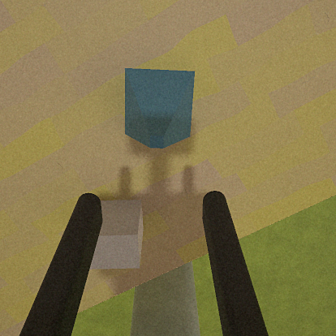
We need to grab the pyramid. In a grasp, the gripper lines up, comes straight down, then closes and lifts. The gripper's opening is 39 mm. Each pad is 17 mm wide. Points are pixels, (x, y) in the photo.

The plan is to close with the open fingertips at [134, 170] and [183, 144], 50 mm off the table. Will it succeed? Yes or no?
No
